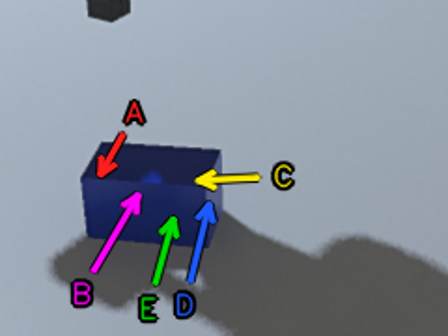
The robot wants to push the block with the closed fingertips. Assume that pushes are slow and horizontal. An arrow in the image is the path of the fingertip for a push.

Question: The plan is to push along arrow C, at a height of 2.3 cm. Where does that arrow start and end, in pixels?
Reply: From (257, 177) to (198, 180)

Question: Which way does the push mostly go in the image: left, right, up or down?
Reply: left

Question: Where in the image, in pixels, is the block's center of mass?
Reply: (153, 193)

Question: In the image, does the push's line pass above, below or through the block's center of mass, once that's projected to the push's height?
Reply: Through it

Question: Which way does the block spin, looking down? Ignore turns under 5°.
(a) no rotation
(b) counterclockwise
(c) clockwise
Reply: a
